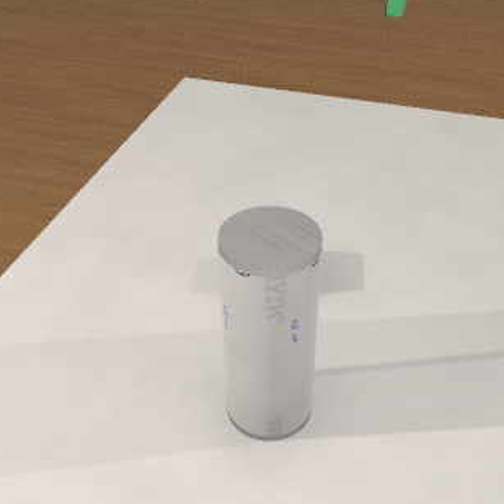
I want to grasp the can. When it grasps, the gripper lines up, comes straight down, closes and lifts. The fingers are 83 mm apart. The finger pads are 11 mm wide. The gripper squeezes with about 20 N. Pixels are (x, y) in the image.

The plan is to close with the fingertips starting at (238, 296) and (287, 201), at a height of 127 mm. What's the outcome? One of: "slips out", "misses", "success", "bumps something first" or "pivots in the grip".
success
